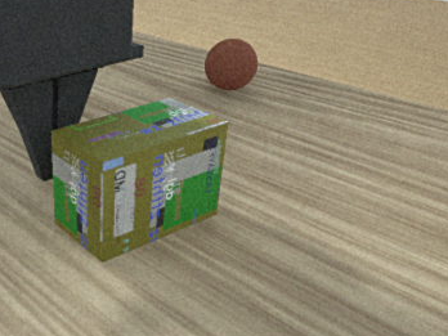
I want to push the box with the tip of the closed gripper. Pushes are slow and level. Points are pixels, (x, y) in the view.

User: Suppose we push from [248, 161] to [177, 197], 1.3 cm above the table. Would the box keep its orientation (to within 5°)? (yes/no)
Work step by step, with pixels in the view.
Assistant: In the view, it goes mostly left.
The center of mass is at [137, 174]. Projected to the push's height, it's at [136, 195].
The push's line passes below the center of mass.
Pushing left, below the center of mass, turns it clockwise.
Answer: no
